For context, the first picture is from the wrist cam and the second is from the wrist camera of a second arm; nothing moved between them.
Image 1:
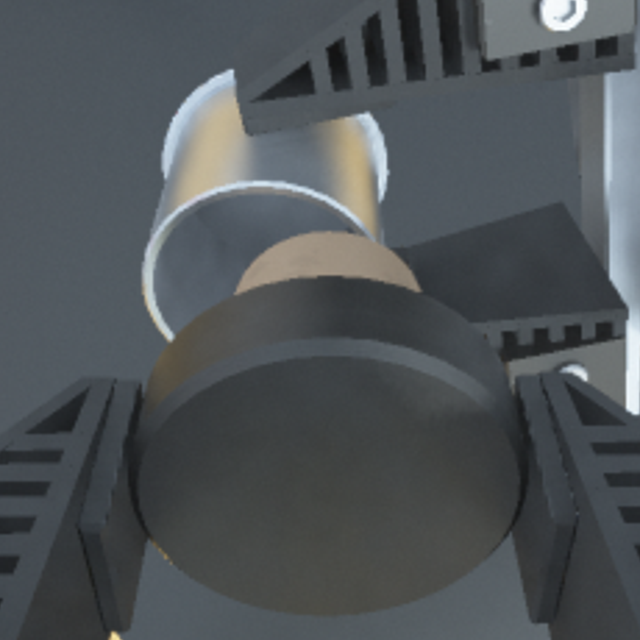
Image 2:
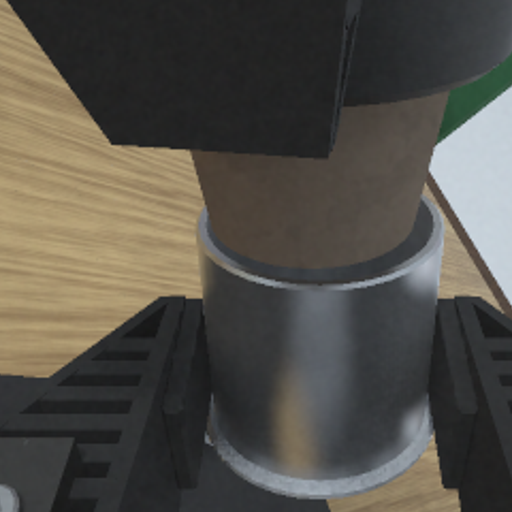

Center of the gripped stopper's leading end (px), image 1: (328, 310)
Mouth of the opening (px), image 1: (266, 291)
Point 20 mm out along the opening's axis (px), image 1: (256, 407)
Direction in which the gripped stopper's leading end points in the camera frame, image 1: [-0.03, -0.60, 0.80]
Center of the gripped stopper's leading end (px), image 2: (312, 213)
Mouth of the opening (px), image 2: (319, 216)
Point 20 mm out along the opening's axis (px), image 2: (319, 44)
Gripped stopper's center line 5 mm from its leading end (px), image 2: (312, 169)
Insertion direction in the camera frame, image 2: [0.00, 0.85, 0.53]
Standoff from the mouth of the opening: 4.5 mm
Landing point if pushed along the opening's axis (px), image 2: (312, 249)
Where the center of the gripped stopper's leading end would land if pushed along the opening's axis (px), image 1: (328, 287)

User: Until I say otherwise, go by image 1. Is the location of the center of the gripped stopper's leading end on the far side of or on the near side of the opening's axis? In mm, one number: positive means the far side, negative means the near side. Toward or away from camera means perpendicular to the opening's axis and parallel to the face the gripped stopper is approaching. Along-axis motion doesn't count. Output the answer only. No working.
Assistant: -0.8

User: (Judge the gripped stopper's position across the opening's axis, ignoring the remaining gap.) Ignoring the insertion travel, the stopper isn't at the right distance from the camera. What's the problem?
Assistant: It's too close to the camera.

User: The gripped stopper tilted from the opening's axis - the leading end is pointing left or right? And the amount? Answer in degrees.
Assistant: 0°

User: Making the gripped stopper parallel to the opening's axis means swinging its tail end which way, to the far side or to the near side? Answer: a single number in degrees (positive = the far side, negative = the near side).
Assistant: 0

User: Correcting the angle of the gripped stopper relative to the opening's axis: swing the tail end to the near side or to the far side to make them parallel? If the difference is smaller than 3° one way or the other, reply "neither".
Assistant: neither
